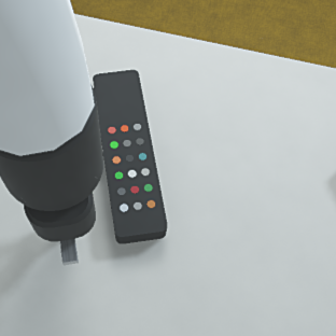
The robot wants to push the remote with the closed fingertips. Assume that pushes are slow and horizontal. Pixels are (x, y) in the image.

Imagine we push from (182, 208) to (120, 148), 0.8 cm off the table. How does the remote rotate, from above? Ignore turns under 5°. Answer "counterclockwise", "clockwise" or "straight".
clockwise
